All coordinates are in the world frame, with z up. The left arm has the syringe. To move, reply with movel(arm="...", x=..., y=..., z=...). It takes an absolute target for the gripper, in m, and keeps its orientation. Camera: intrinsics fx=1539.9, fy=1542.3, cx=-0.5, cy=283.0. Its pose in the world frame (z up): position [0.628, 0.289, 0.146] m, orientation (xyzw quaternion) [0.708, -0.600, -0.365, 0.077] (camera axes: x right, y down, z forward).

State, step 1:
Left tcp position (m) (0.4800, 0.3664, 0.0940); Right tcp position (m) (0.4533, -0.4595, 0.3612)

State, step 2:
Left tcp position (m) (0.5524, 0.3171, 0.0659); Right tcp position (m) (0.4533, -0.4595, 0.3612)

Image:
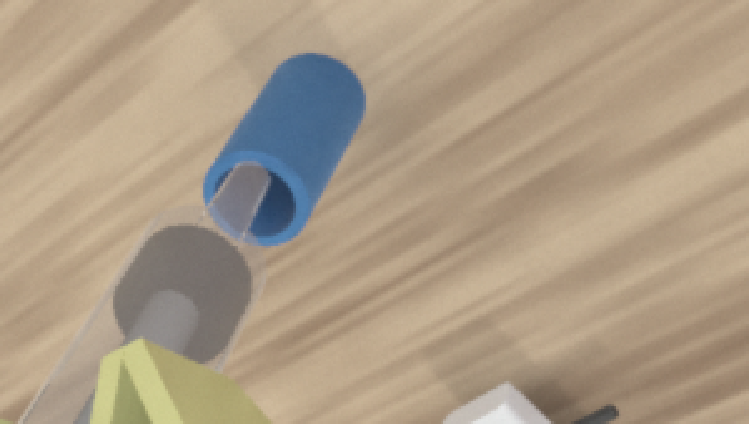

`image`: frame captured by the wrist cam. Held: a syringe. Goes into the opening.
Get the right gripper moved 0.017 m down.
movel(arm="right", x=0.4533, y=-0.4595, z=0.3442)
